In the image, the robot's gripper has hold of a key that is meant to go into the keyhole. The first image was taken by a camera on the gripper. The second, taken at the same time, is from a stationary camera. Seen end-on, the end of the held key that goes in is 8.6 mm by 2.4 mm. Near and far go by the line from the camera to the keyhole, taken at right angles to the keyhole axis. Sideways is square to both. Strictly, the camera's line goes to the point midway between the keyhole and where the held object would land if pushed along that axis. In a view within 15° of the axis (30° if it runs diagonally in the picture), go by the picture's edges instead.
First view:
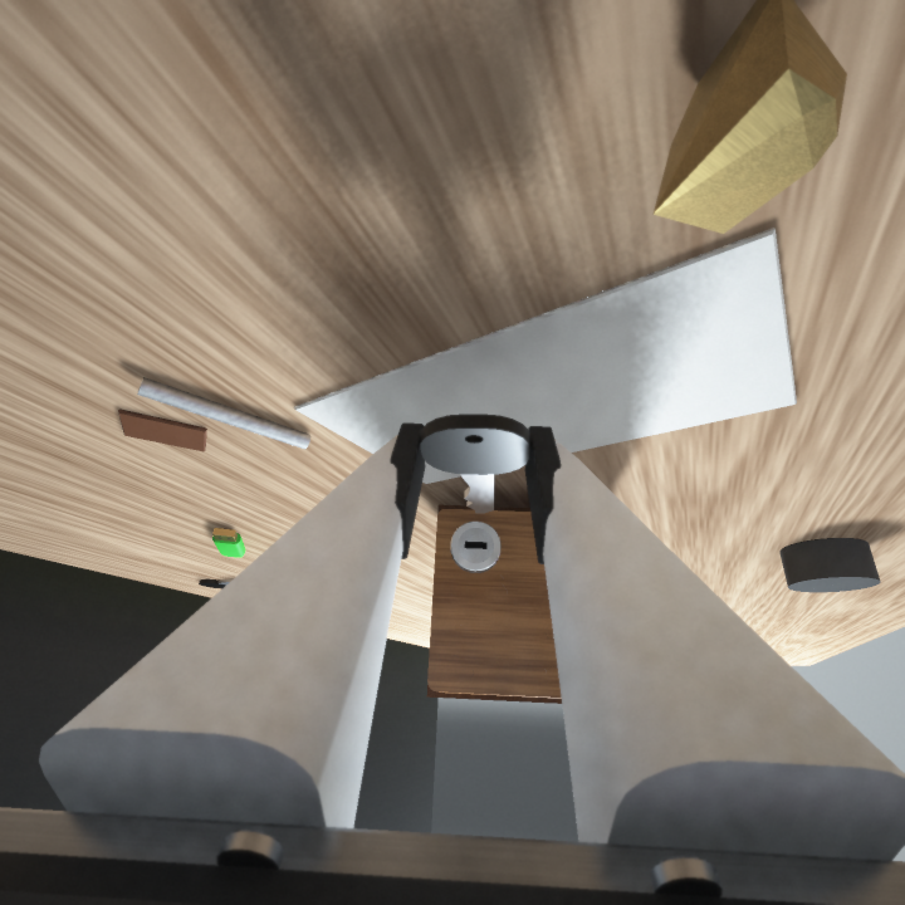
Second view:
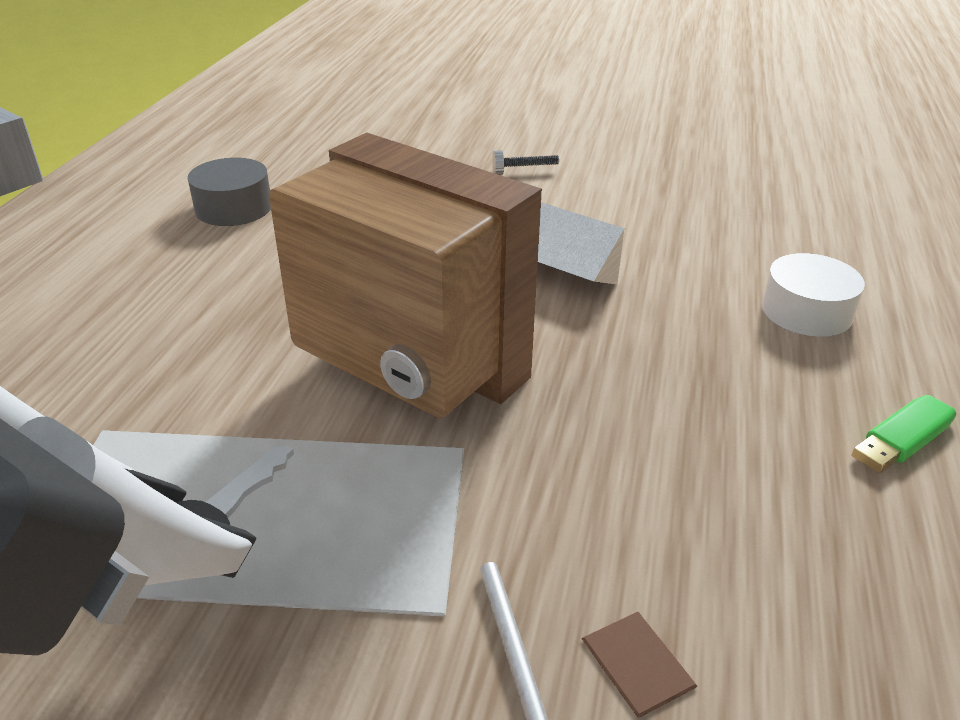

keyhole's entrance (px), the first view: (475, 545)
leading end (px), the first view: (479, 509)
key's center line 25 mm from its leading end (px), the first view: (477, 478)
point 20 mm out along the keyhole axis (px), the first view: (477, 530)
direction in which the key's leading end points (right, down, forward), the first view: [0.07, 0.43, 0.90]
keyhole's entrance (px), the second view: (400, 375)
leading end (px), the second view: (290, 450)
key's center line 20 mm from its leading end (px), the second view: (245, 487)
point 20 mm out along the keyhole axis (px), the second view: (363, 404)
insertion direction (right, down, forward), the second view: [0.59, -0.48, 0.64]
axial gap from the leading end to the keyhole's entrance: 54.0 mm
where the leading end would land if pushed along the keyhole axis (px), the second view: (400, 367)
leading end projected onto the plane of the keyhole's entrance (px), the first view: (475, 554)
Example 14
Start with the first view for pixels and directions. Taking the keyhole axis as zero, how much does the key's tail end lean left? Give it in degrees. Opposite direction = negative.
3
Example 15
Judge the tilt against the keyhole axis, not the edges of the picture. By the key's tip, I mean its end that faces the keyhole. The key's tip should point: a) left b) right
a
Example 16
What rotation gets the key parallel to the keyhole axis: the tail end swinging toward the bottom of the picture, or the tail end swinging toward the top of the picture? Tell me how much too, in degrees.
0 degrees
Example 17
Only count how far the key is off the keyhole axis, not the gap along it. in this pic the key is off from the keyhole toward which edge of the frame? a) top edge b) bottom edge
b
